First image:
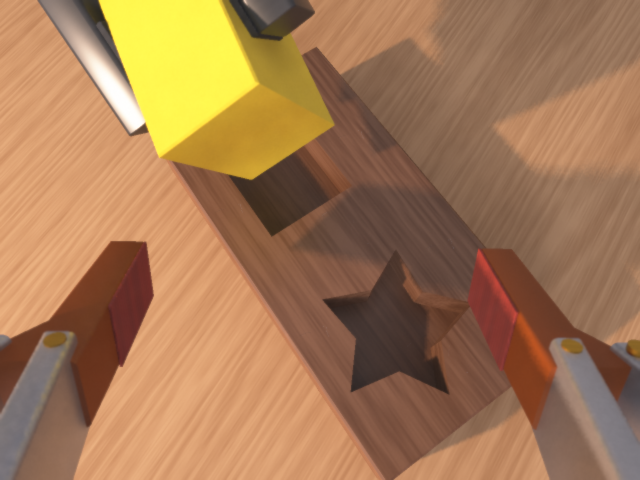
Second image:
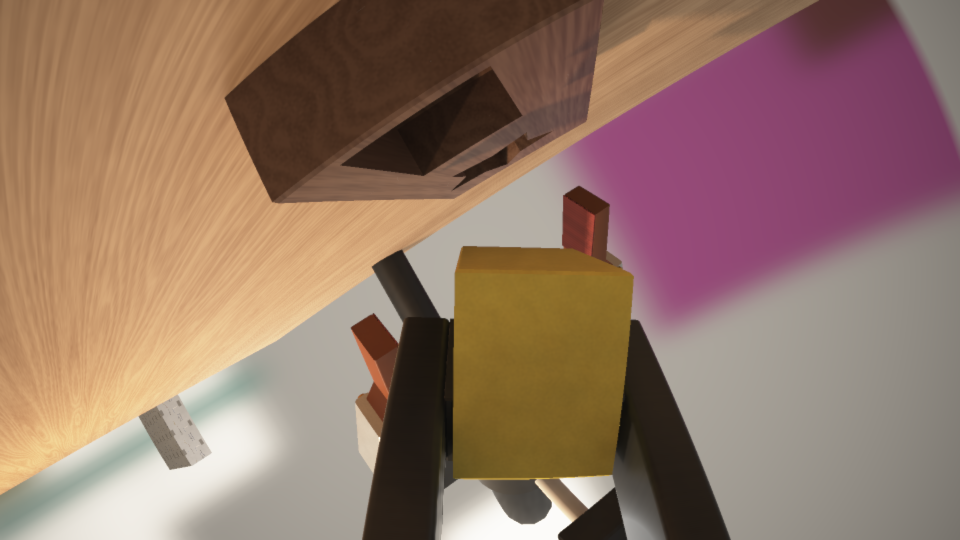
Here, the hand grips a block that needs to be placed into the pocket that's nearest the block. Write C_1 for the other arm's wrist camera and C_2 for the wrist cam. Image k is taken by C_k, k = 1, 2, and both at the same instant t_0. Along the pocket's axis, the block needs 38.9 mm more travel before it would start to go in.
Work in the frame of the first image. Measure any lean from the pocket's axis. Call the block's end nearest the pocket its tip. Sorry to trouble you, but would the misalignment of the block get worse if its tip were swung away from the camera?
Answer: Yes
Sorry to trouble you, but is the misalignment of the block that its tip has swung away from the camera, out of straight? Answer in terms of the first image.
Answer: Yes
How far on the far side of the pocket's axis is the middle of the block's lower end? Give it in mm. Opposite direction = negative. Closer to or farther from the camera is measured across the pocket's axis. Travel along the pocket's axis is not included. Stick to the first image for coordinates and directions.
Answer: 6.7
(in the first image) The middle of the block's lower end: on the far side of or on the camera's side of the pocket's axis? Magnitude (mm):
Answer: 6.7 mm to the far side
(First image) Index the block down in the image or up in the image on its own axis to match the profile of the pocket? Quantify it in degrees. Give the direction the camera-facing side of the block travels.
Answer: 13 degrees up
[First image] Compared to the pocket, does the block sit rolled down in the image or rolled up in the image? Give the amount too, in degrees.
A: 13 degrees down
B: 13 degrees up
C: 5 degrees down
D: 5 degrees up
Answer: A
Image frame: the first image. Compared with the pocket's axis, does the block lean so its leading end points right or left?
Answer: right
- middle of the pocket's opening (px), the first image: (271,155)
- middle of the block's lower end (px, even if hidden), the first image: (260,83)
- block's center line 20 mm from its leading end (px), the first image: (226,64)
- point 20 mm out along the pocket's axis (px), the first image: (266,129)
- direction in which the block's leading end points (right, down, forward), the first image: [0.43, 0.03, 0.90]
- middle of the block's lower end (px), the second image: (529,256)
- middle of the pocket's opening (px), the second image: (448,134)
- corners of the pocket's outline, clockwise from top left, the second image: (339,165), (490,65), (522,115), (423,176)
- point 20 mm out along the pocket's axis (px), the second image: (485,197)
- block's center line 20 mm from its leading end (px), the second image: (526,333)
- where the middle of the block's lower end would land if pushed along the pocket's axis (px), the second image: (453,124)
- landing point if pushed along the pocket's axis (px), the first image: (270,141)
